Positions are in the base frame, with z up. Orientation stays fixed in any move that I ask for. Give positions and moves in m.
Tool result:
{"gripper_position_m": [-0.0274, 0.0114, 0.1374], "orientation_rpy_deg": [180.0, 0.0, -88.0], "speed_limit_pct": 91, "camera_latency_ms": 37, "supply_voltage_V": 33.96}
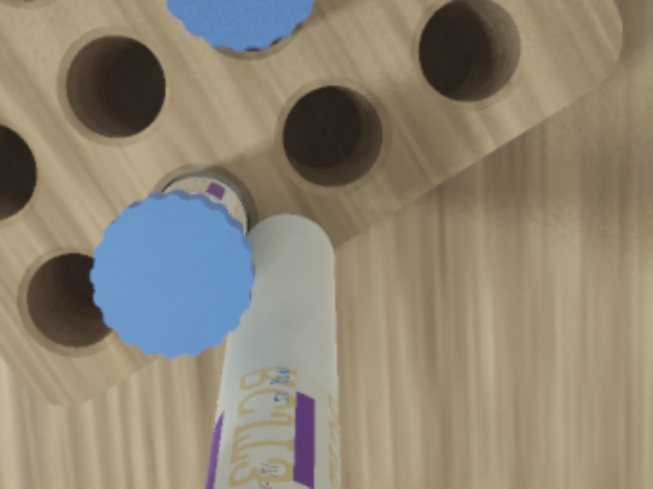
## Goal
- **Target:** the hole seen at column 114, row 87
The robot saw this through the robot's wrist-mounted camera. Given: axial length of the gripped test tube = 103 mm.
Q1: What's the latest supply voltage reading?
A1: 33.96 V
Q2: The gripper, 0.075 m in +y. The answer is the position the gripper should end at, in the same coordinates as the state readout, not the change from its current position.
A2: [-0.0274, 0.0864, 0.1374]
